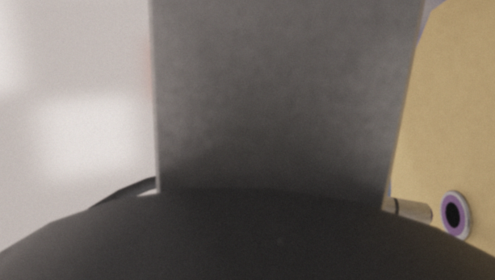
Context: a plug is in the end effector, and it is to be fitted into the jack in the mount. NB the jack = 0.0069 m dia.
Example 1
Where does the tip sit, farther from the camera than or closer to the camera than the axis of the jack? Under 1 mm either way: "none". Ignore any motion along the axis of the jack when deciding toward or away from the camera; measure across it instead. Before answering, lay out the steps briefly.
Tip at [429, 215], jack at [452, 214]
Gap along the axis ≈ 6.3 mm
Pushed straight in, it lands at [453, 217]
Its miss has a component of 0.3 px closer to the camera
Scale that way ≈ 2.19 px/mm
Offset = 0.3 / 2.19 = 0.1 mm
Answer: none
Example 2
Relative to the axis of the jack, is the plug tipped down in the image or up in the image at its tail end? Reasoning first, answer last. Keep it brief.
Tip at [429, 215]
10 mm back along its center line: [390, 208]
If it were straight, that would be at [391, 212]
The difference has a component of 3.8 px up in the image
At about 3.78 px/mm, that's 3.8 / 3.78 = 1.0 mm
Its tail end leans asin(1.0 / 10) = 6° that way, so its tip points down in the image
Answer: Up
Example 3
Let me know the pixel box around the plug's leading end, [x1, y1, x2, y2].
[425, 207, 433, 223]
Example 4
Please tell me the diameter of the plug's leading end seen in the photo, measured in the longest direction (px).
17
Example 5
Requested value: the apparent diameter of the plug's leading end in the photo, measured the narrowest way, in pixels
8
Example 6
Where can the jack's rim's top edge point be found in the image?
[451, 201]
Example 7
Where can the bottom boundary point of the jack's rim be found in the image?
[454, 228]
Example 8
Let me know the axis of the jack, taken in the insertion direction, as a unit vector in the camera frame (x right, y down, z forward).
[1.00, 0.06, -0.08]
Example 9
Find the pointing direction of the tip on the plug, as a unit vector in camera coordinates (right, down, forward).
[0.98, 0.14, -0.15]
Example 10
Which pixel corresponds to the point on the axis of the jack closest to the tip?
[428, 213]
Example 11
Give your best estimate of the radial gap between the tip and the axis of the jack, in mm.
0.7
